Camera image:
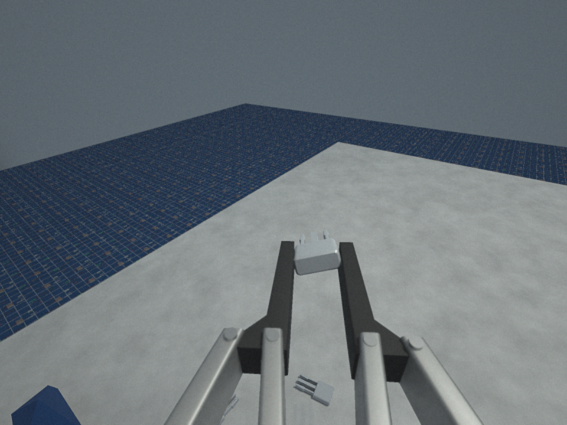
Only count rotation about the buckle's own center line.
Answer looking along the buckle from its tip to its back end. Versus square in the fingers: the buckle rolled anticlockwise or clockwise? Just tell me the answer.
clockwise
